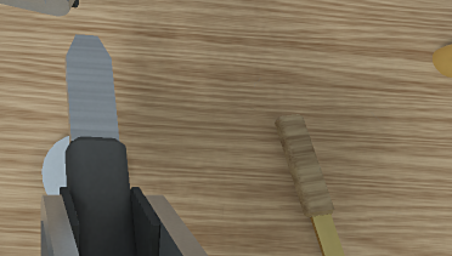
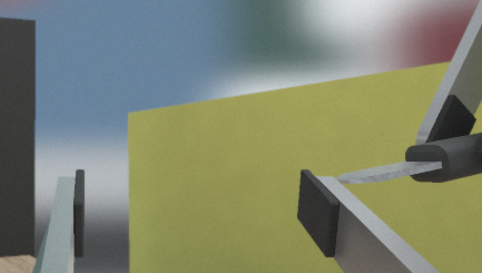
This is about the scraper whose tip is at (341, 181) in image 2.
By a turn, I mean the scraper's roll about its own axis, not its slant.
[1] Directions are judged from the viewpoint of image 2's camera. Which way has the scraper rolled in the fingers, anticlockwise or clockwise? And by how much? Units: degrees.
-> 7° anticlockwise
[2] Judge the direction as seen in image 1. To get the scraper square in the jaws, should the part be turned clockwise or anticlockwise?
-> Anticlockwise
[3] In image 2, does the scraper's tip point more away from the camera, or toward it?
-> Toward
